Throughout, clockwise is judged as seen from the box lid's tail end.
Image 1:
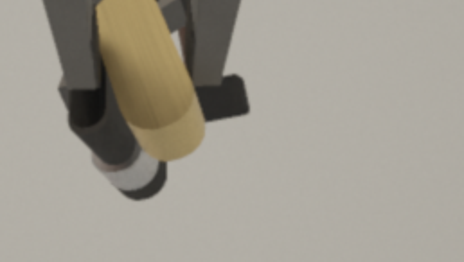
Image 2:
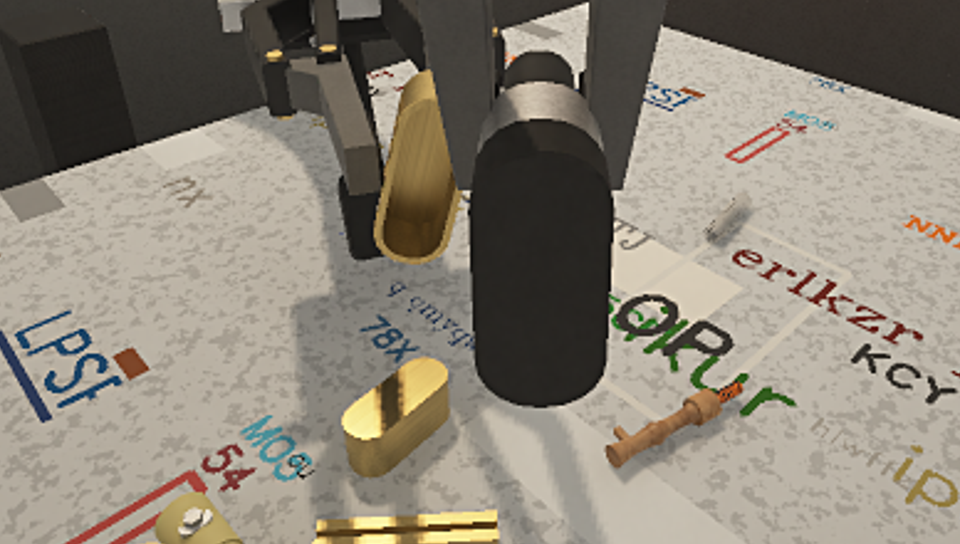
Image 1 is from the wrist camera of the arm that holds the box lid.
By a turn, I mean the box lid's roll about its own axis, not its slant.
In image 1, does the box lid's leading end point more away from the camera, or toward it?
away

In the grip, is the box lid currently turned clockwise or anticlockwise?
anticlockwise
